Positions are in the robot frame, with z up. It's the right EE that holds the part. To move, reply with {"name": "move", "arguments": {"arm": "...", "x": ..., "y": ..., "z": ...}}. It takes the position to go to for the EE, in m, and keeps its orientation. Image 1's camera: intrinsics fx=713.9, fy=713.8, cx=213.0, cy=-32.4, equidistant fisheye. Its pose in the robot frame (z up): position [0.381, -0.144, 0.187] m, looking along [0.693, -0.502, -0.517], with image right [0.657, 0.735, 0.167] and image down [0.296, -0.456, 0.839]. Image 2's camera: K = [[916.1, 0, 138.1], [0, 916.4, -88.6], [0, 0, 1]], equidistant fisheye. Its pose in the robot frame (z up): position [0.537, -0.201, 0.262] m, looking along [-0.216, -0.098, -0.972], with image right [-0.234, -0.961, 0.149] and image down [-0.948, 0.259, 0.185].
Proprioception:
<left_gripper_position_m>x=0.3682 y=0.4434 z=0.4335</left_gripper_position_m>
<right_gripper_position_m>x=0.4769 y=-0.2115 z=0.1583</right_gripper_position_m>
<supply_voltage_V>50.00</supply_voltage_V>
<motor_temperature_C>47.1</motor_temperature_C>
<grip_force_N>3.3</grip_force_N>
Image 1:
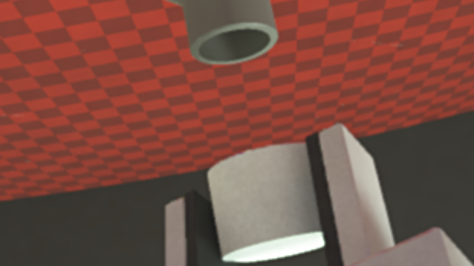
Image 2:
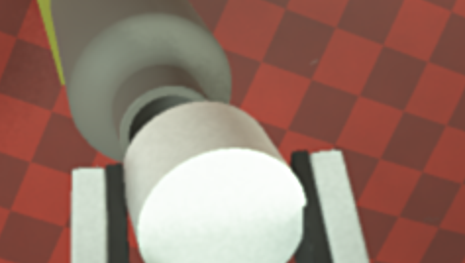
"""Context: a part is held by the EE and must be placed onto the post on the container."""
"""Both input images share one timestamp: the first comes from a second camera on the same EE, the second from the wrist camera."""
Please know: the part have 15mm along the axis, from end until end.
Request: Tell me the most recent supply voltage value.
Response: 50.00 V
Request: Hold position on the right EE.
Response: {"name": "move", "arguments": {"arm": "right", "x": 0.4769, "y": -0.2115, "z": 0.1583}}
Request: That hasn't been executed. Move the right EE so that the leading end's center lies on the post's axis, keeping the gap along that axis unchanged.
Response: {"name": "move", "arguments": {"arm": "right", "x": 0.4731, "y": -0.2107, "z": 0.1583}}
